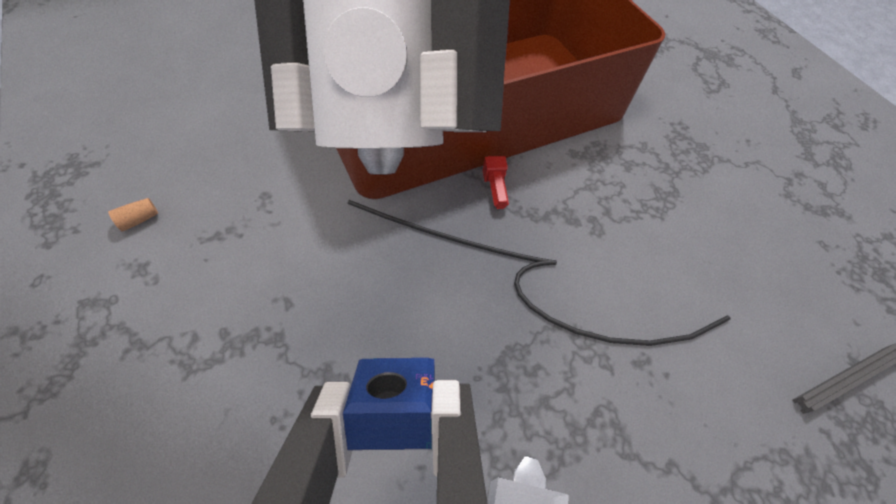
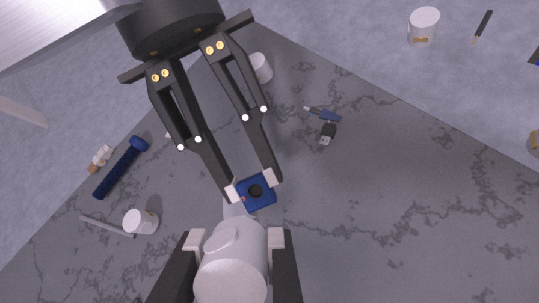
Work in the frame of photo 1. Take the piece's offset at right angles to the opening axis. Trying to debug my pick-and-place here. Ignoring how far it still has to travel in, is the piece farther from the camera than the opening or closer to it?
Farther

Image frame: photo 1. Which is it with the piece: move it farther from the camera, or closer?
Move it closer to the camera, 2 mm.

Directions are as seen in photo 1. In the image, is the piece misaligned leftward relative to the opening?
No

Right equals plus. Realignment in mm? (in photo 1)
-3 mm

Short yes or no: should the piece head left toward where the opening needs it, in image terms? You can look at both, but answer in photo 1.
Yes

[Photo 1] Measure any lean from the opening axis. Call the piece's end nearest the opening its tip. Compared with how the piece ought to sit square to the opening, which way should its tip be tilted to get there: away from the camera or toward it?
Away from the camera
